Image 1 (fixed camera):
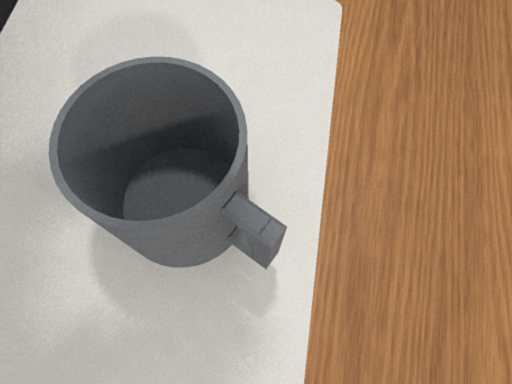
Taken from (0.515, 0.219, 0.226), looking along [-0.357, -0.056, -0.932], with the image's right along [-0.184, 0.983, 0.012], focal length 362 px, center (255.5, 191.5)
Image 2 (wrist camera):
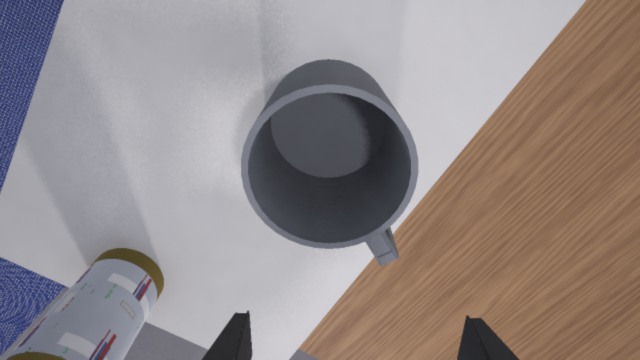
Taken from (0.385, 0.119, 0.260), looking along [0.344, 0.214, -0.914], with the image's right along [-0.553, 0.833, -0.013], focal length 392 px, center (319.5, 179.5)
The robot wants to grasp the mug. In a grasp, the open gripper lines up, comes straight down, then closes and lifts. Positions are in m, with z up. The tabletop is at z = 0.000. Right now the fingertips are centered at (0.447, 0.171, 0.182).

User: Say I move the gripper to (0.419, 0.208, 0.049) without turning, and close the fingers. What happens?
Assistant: It's held firmly, and lifts cleanly.

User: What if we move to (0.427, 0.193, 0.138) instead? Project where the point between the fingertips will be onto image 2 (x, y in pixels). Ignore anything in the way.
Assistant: (431, 234)

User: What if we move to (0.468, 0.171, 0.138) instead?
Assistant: (317, 282)

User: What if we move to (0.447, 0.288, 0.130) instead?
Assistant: (559, 358)

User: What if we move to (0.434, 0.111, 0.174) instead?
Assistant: (184, 171)
